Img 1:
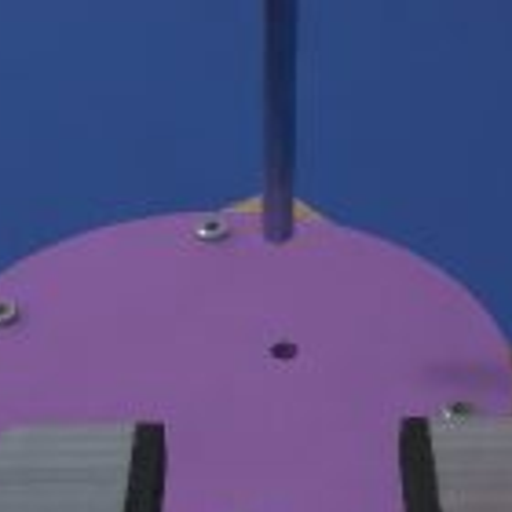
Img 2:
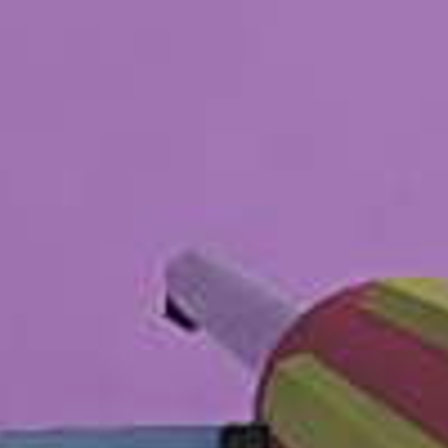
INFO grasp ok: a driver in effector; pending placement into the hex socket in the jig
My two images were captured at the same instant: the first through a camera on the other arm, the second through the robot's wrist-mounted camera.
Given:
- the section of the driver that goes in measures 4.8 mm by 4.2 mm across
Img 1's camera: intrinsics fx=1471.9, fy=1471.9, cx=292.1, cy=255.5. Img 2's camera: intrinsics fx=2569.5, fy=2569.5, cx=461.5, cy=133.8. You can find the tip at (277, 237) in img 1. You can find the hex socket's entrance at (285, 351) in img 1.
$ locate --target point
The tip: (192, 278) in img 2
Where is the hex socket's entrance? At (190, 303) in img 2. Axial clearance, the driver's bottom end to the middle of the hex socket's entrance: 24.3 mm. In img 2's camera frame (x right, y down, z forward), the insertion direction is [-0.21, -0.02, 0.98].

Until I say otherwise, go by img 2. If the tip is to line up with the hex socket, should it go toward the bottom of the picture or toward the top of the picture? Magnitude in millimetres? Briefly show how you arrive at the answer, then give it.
Tip at (192, 278), hex socket at (190, 303)
Gap along the axis ≈ 24.3 mm
Pushed straight in, it lands at (163, 258)
Its miss has a component of 46.0 px toward the top of the picture
Scale that way ≈ 11.59 px/mm
Offset = 46.0 / 11.59 = 4.0 mm
So: Down, 4.0 mm
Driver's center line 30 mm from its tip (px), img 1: (279, 51)
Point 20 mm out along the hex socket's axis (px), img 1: (286, 245)
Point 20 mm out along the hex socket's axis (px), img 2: (216, 324)
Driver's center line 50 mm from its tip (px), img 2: (281, 341)
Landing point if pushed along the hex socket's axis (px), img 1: (276, 368)
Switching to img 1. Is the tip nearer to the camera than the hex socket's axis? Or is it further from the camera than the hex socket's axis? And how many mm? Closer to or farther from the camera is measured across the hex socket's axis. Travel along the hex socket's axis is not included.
Nearer, 4.4 mm
